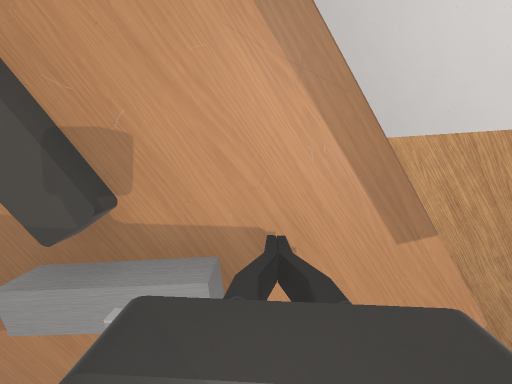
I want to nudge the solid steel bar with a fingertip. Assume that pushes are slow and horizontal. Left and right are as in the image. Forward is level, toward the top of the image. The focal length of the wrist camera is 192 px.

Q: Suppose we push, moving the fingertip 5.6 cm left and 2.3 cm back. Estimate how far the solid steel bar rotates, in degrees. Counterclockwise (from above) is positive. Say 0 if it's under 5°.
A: 0
